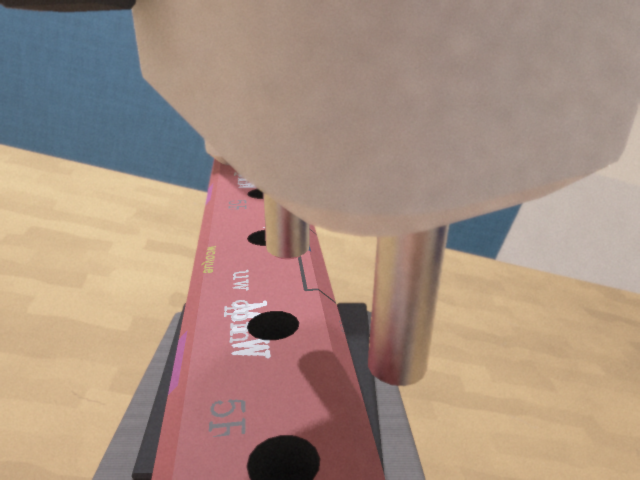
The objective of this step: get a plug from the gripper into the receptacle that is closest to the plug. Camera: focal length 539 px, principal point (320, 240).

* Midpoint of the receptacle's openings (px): (277, 382)
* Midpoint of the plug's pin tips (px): (334, 300)
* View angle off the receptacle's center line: 50°
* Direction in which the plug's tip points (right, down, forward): [-0.01, 0.86, 0.51]
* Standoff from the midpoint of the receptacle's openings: 0.0084 m
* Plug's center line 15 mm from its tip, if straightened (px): (332, 132)
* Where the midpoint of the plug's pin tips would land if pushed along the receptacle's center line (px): (334, 376)

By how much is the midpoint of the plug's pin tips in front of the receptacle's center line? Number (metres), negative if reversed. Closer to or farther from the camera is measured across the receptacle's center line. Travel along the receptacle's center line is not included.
-0.0004

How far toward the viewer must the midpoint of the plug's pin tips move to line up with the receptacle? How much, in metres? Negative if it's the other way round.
0.0004

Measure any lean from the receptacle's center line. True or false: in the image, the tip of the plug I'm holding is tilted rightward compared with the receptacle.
False

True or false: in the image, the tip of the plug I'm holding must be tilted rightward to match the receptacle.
True

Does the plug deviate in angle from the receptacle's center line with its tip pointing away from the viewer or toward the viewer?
Away

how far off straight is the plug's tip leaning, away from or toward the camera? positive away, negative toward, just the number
+5°

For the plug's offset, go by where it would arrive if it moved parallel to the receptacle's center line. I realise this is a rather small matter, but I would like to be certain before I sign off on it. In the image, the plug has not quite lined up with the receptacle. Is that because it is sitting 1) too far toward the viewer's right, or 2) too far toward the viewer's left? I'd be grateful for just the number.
1

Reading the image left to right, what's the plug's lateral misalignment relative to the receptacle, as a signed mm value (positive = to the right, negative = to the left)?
+5.4 mm

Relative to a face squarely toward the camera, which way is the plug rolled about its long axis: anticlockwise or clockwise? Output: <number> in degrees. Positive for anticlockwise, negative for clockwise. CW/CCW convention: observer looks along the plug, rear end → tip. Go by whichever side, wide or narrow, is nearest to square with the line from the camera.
31

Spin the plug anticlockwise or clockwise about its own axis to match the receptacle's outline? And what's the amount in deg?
21° clockwise

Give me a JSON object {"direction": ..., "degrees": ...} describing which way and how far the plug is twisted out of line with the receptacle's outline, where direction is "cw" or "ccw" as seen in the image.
{"direction": "ccw", "degrees": 21}
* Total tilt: 6°
